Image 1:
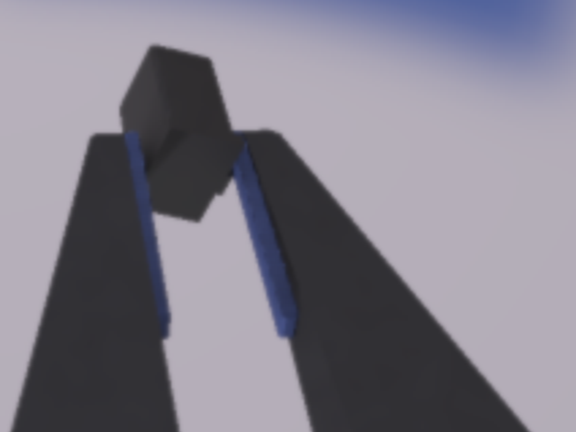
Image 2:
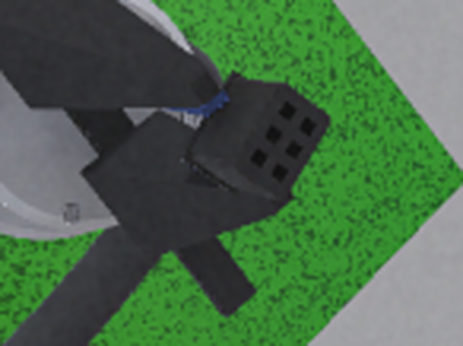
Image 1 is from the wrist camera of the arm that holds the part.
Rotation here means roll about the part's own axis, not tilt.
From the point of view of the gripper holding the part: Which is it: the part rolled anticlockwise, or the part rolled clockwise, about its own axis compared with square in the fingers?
Clockwise
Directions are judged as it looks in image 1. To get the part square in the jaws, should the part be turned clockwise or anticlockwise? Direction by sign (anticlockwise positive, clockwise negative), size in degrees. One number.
19
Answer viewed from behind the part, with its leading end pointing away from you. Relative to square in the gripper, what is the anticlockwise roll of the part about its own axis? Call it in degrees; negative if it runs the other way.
-19
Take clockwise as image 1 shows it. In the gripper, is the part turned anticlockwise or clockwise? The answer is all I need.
Clockwise
